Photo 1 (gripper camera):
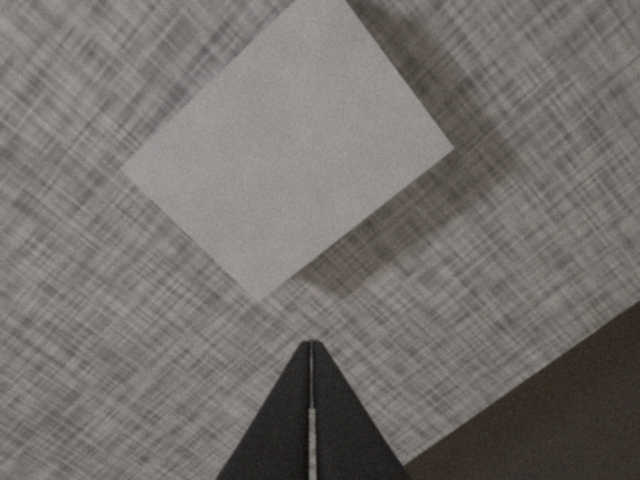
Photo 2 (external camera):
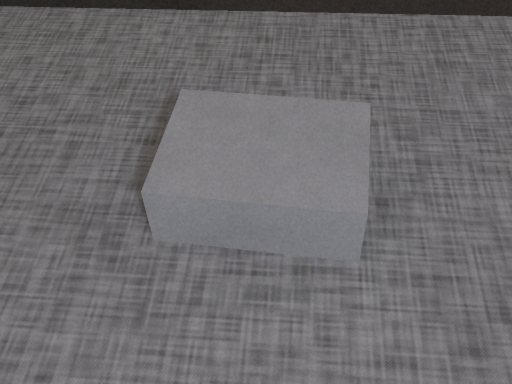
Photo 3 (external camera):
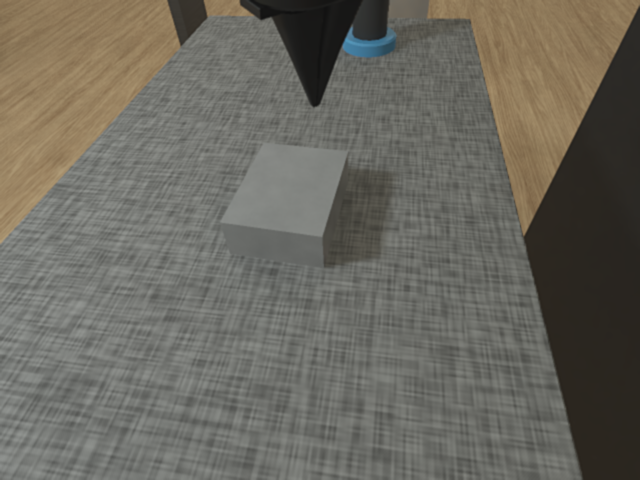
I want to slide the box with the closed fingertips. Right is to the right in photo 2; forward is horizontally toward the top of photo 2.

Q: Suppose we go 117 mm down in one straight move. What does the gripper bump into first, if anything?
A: The box
